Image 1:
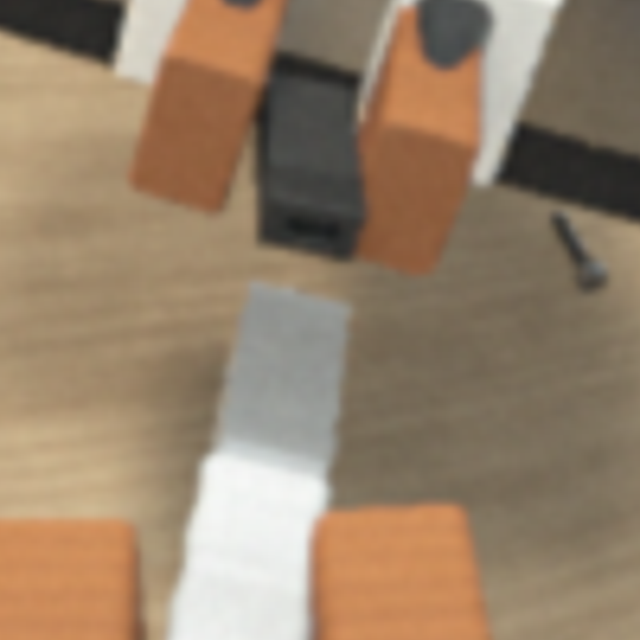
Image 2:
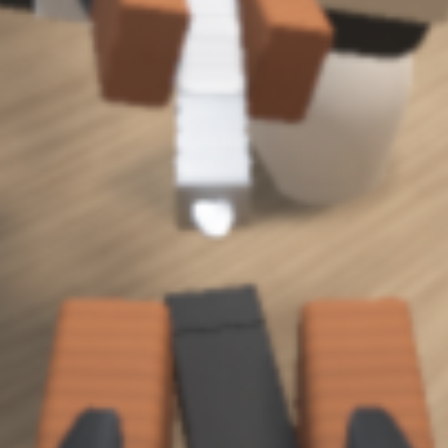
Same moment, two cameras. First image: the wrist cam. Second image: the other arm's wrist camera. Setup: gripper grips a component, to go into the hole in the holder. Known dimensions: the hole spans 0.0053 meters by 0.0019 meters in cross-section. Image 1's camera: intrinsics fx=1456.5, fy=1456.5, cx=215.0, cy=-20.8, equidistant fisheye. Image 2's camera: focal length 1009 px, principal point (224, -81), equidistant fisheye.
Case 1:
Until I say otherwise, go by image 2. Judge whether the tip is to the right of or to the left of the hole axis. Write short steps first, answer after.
Tip at (214, 234), hole at (210, 306)
Gap along the axis ≈ 10.5 mm
Pushed straight in, it lands at (229, 301)
Its miss has a component of 19.9 px right
Scale that way ≈ 9.84 px/mm
Offset = 19.9 / 9.84 = 2.0 mm
Answer: Right
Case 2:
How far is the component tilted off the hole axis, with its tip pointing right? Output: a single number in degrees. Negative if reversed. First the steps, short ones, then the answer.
Tip at (214, 234)
50 mm back along its center line: (207, 14)
If it were straight, that would be at (165, 14)
The difference has a component of 41.9 px right
At about 6.6 px/mm, that's 41.9 / 6.6 = 6.3 mm
Its back end leans asin(6.3 / 50) = 7° that way, so its tip points left
Answer: -7
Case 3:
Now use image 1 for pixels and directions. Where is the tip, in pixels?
(296, 292)
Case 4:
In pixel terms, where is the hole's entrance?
(312, 231)
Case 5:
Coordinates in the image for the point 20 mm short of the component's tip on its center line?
(271, 446)
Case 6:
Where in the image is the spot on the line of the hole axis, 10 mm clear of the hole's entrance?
(317, 296)
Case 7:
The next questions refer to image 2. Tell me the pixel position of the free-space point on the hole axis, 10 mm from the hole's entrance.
(196, 242)
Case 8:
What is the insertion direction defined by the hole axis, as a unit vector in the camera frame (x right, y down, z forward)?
[0.16, 0.41, -0.90]
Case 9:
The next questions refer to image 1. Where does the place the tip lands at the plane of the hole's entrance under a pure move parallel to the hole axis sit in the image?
(292, 223)
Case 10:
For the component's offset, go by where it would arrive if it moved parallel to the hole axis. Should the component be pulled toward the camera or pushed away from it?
pushed
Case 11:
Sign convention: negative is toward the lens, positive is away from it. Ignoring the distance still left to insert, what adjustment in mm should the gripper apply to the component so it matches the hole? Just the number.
1.0
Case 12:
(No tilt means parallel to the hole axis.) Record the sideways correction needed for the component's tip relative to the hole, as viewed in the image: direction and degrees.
Left, 7°
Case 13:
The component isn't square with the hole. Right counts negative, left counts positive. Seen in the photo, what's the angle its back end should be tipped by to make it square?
-7°
